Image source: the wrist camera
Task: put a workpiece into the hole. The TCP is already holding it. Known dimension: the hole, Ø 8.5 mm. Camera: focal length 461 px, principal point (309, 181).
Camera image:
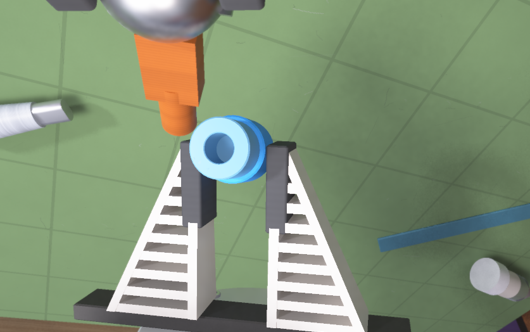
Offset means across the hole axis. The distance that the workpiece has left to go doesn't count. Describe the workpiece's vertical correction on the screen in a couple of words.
Move it down

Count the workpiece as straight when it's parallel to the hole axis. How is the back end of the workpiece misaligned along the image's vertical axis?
Tilted up

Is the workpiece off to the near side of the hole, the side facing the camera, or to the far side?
far

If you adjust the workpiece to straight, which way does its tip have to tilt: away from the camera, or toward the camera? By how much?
Toward the camera, 13 degrees

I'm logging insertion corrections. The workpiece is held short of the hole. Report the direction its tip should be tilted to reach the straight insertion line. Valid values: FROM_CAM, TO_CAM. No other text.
TO_CAM
